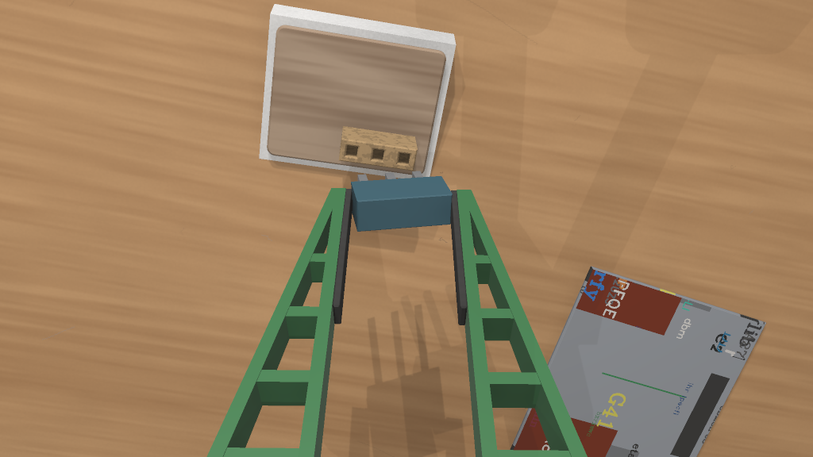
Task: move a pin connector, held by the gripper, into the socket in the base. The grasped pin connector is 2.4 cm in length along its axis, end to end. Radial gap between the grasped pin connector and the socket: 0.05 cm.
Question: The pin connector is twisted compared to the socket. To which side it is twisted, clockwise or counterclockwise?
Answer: Counterclockwise
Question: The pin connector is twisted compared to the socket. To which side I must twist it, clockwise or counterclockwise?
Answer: Clockwise
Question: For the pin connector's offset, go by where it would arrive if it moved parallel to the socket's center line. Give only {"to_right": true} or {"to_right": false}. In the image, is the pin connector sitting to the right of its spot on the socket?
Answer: {"to_right": true}
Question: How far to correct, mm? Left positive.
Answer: 3 mm
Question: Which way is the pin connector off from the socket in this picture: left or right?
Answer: right
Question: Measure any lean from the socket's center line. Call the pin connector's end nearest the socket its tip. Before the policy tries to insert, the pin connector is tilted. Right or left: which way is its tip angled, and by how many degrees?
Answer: Left, 8 degrees
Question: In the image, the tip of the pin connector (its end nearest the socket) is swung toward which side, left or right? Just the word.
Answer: left
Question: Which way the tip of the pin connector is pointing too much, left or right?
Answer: It points too much to the left.
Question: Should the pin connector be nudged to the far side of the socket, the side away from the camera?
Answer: No
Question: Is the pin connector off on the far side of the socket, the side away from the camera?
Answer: Yes
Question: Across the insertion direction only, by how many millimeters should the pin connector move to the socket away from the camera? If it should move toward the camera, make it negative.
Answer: -3 mm
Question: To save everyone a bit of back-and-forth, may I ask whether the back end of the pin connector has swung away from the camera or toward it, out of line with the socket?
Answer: Away
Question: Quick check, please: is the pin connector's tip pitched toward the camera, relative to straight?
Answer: Yes
